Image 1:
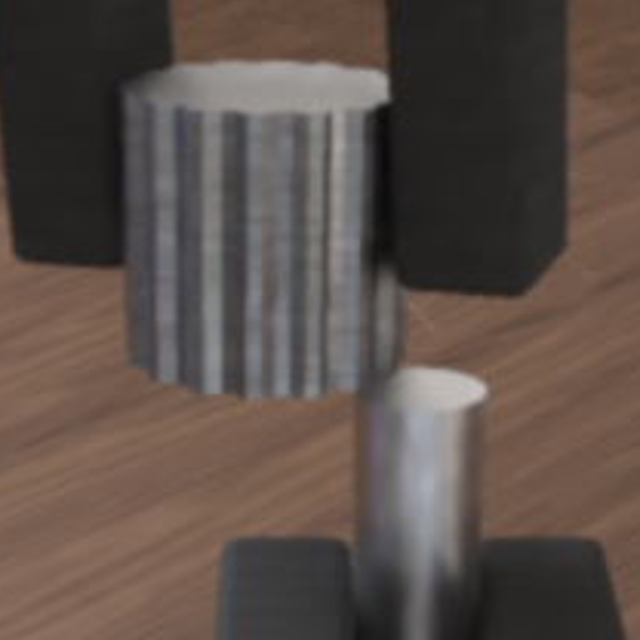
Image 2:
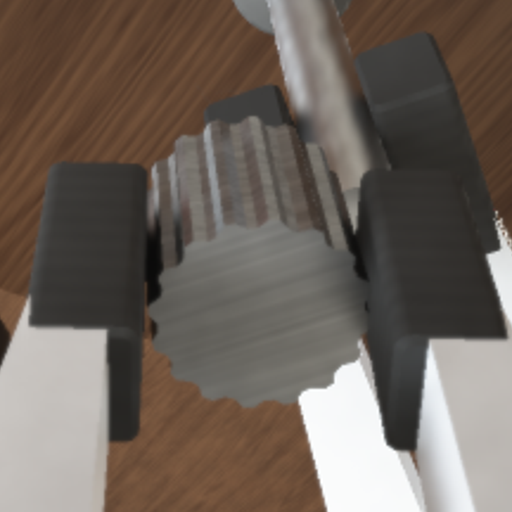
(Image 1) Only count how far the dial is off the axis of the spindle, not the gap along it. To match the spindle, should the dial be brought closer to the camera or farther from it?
Closer

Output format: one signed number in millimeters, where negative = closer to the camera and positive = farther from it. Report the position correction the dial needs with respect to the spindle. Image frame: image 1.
-6

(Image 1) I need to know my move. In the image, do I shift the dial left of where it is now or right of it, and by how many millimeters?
Right of it, 9 mm
